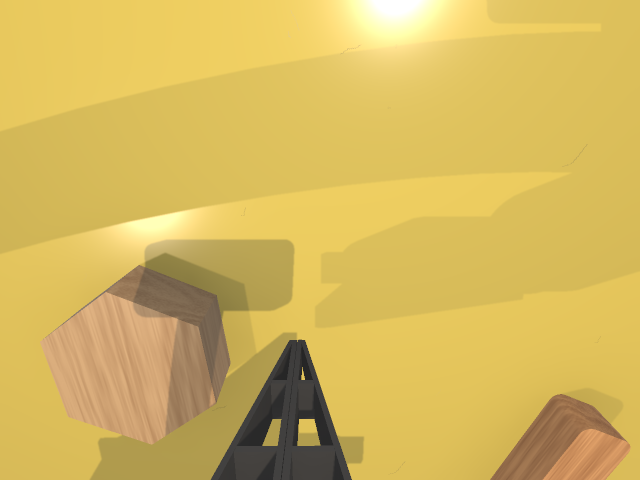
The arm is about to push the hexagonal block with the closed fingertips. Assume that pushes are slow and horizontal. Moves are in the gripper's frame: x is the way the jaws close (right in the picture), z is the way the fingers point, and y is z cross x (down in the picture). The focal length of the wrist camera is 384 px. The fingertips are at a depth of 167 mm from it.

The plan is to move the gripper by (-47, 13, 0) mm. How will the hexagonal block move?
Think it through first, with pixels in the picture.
The push goes from (297, 351) to (192, 377).
In the picture, it goes mostly left.
The center of mass is at (145, 353). Projected to the push's height, it's at (137, 363).
The push's line passes below the center of mass.
Pushing left, below the center of mass, turns it clockwise.
Answer: It slides, and turns clockwise by about 10° (seen from above).

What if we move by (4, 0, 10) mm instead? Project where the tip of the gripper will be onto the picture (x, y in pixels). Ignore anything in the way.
(308, 338)
